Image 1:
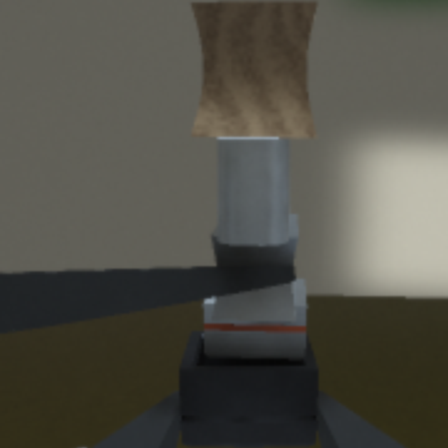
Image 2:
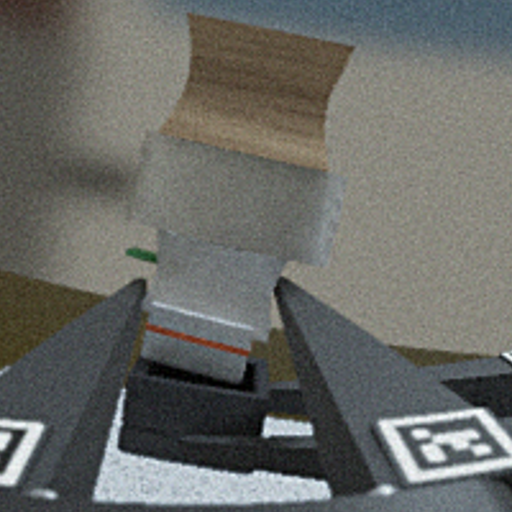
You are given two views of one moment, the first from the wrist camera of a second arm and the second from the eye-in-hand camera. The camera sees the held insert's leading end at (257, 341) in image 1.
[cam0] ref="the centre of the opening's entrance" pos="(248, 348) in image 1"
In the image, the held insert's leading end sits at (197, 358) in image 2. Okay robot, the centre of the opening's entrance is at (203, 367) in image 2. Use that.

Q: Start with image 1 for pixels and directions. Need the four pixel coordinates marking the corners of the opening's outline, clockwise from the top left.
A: (203, 335), (294, 335), (301, 364), (196, 364)
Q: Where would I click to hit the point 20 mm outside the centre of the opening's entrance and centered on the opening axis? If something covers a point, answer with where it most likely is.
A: (248, 282)
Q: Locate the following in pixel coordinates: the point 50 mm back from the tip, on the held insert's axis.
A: (258, 172)
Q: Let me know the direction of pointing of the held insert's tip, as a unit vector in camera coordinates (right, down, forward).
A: [0.00, 0.98, 0.18]
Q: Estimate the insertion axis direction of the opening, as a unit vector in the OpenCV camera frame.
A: [0.00, 0.99, 0.10]
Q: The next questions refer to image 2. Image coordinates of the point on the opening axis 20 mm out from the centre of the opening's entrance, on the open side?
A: (215, 301)
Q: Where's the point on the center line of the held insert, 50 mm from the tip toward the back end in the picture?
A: (238, 191)
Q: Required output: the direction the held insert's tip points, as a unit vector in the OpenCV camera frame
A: [-0.23, 0.97, -0.09]
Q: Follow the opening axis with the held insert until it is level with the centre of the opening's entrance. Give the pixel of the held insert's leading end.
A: (196, 363)
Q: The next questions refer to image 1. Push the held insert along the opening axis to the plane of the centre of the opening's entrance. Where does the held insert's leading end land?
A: (257, 346)
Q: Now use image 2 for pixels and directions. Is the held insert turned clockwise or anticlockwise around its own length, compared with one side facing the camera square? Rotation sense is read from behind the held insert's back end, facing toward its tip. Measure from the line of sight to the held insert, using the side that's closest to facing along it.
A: Clockwise
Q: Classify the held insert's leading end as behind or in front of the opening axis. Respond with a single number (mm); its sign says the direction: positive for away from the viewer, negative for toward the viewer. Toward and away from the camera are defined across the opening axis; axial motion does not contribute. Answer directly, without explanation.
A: 3
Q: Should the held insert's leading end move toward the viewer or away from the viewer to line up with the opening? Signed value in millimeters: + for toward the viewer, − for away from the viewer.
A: 3
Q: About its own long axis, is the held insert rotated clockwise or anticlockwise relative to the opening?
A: Clockwise
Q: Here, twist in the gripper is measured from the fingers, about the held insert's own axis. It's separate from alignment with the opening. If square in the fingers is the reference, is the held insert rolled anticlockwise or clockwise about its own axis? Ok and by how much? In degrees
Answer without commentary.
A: Clockwise, 8°
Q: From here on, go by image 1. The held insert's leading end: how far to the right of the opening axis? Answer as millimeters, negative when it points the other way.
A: 3
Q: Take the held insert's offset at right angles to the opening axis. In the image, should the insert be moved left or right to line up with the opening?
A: Left
